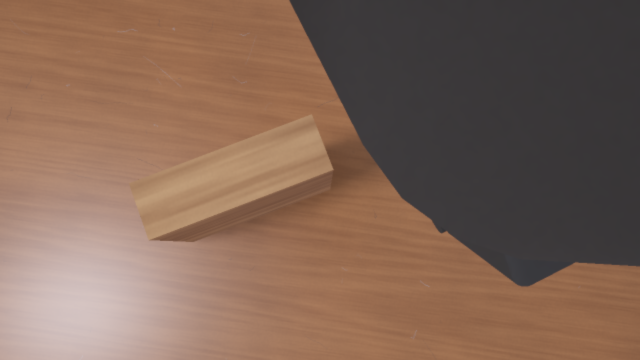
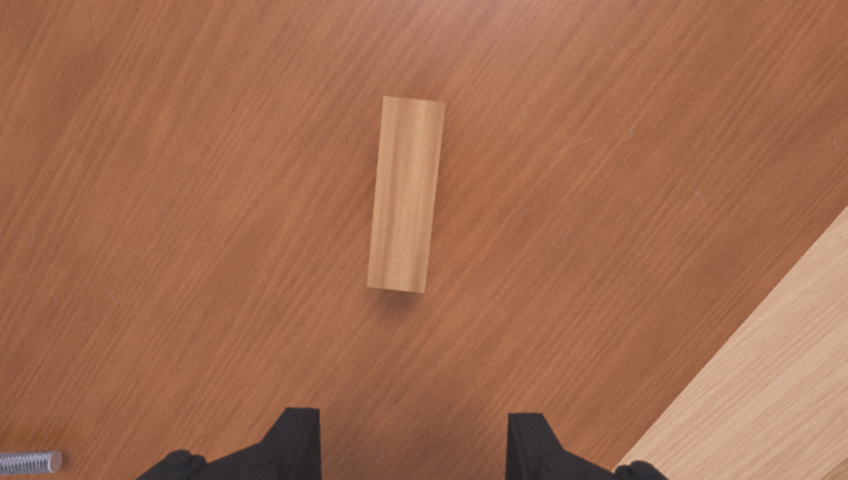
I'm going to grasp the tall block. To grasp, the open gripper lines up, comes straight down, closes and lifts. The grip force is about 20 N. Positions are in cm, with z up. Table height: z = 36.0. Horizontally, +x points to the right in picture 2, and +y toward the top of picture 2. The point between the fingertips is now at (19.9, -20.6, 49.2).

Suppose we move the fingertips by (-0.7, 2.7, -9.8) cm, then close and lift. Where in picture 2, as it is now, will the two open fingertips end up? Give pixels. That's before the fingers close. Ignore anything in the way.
(348, 236) and (460, 238)

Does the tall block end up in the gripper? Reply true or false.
true
